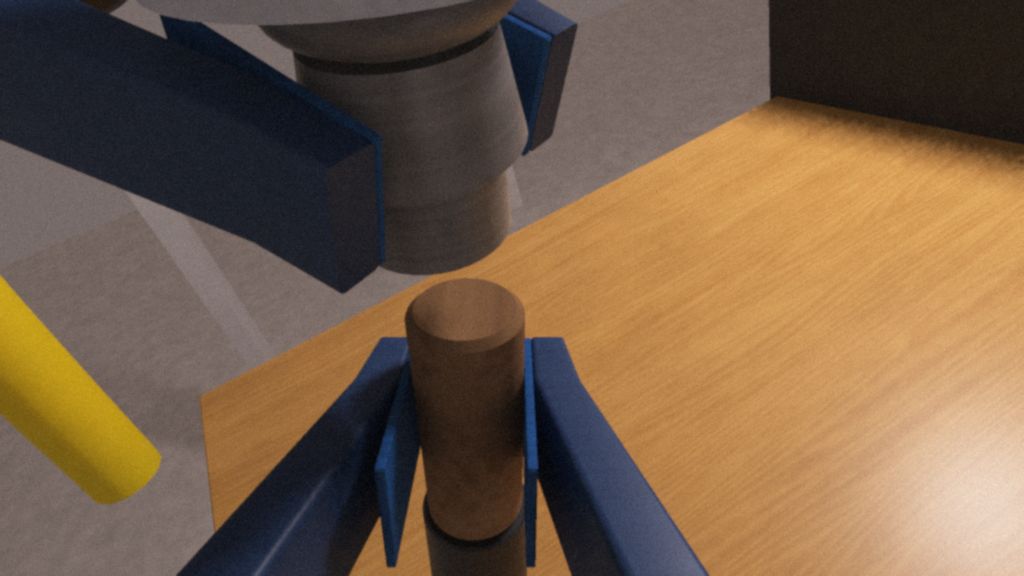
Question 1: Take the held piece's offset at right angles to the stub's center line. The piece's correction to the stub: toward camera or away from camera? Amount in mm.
Toward camera, 4 mm.
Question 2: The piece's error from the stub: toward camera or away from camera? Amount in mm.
Away from camera, 4 mm.
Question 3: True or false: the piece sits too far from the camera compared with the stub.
True
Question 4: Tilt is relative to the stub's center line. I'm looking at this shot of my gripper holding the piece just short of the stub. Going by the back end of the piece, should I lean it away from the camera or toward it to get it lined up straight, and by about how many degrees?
Away from the camera, 6°
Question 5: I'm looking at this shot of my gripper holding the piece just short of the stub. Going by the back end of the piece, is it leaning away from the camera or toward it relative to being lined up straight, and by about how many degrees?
Toward the camera, 6°
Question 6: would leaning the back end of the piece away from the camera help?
yes
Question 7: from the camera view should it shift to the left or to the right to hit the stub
to the right
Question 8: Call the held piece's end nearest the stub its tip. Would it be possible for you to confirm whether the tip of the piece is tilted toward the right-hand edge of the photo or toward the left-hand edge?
It is tilted toward the right-hand edge.
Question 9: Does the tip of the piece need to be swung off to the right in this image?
No.
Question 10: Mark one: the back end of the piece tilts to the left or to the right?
left
